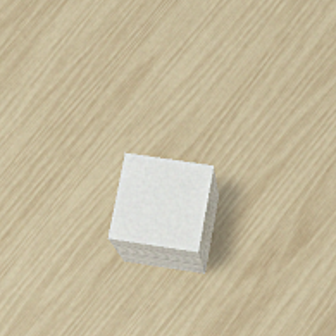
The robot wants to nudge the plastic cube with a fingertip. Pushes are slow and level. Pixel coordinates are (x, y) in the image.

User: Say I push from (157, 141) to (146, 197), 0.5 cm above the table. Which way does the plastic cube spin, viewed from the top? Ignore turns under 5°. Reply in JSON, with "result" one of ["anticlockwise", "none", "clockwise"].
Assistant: {"result": "anticlockwise"}
